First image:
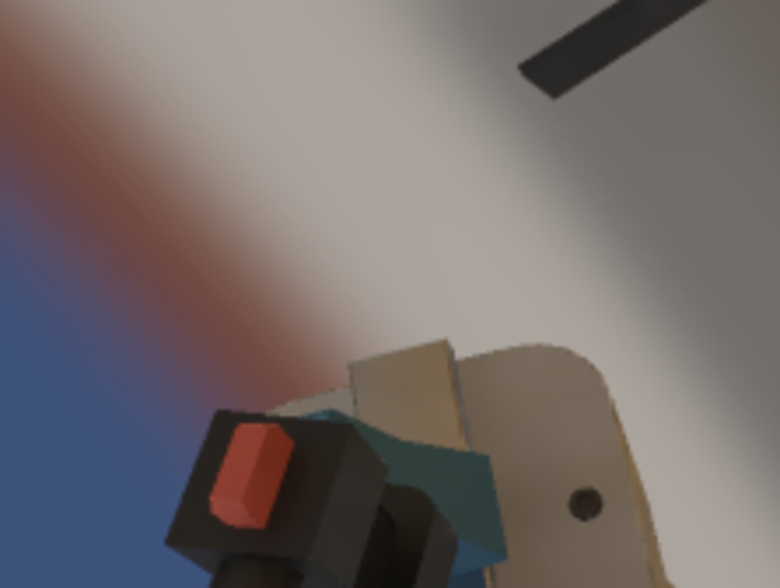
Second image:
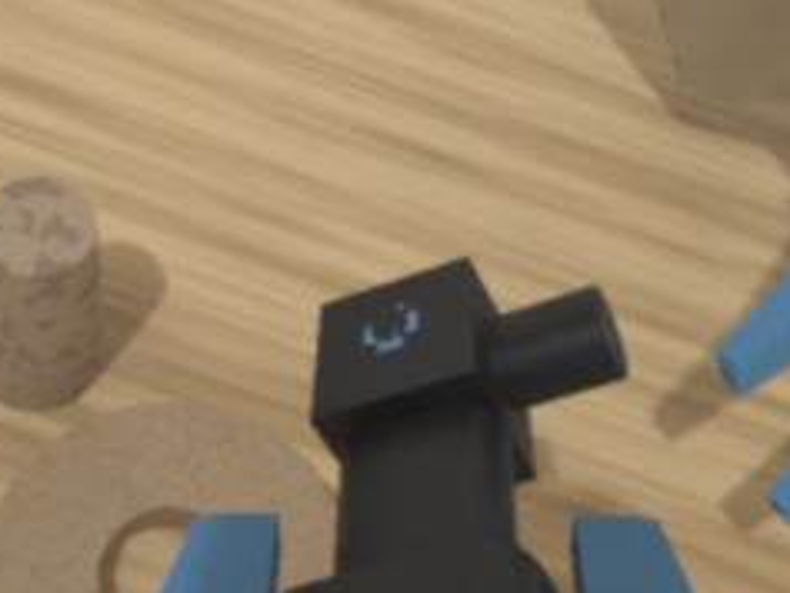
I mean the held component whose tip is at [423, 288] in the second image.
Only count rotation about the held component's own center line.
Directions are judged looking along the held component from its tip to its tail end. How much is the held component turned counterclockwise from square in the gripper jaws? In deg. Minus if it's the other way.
-23
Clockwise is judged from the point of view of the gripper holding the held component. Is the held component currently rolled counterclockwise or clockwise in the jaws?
Counterclockwise
